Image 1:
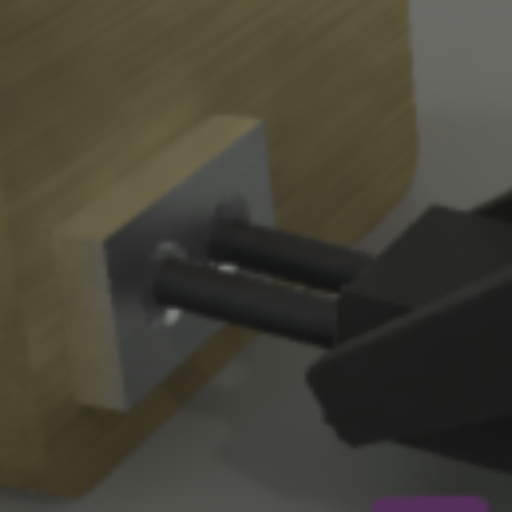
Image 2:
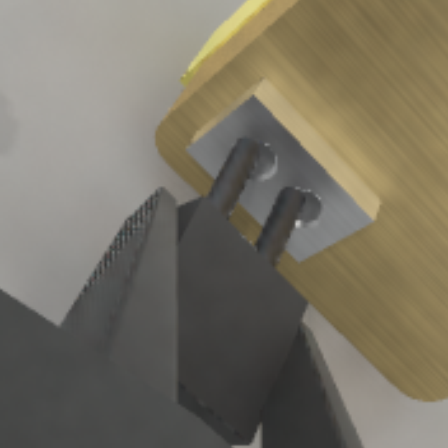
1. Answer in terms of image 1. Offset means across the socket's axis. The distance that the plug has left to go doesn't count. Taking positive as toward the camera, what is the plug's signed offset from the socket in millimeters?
+3.2 mm

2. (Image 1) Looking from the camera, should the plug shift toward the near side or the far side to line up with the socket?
Far side

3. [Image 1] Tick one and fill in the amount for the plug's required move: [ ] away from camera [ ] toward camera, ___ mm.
Away from camera, 3.2 mm

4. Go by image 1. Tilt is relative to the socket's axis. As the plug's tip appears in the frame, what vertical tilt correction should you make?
Tip tilted down

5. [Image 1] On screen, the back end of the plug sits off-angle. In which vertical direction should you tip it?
Up

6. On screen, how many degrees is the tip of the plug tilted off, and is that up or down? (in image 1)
6°, up

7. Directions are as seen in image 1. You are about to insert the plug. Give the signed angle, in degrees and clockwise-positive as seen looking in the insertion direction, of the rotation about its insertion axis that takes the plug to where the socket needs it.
-7°

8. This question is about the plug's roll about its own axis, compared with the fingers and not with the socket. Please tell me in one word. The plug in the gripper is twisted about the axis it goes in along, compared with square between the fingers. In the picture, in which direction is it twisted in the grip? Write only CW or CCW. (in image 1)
CW

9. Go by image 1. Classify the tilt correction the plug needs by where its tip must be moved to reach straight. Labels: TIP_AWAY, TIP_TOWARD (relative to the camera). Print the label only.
TIP_AWAY

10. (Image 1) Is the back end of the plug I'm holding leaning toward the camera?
No.

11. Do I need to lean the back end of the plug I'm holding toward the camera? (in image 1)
Yes.
